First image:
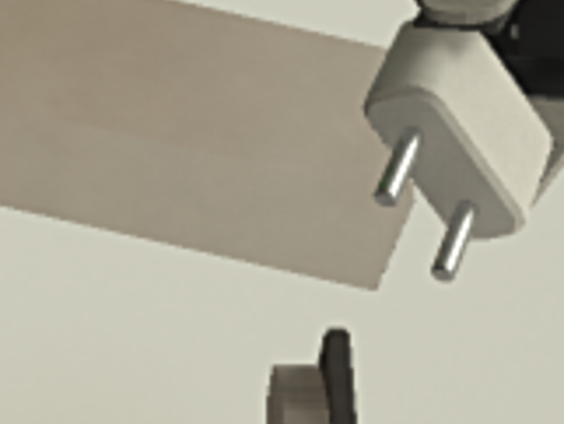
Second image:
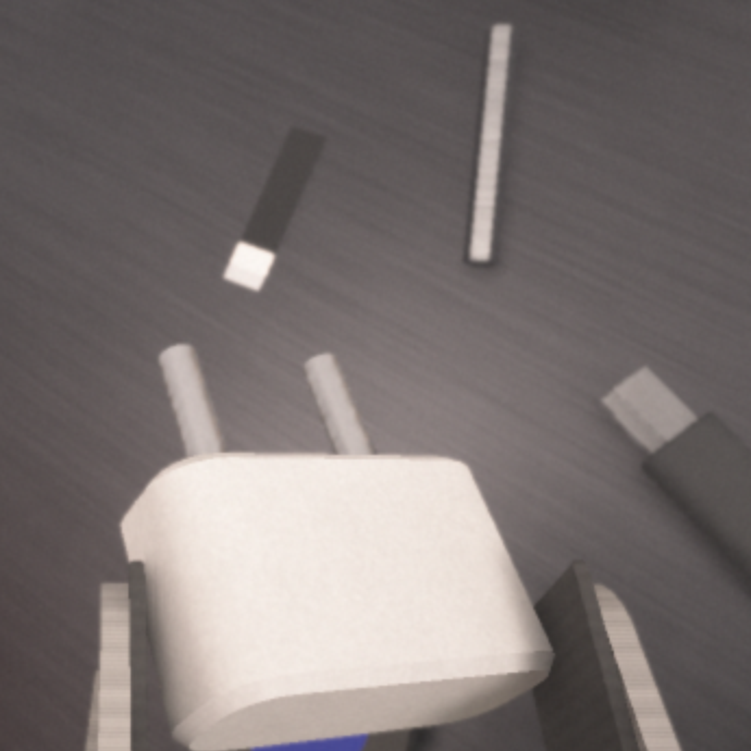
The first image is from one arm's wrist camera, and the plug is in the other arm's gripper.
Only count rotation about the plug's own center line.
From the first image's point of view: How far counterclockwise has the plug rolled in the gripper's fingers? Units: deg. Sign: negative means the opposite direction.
22

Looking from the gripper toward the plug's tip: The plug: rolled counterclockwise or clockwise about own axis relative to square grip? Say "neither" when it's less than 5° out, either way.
Clockwise

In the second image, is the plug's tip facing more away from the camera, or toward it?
Away
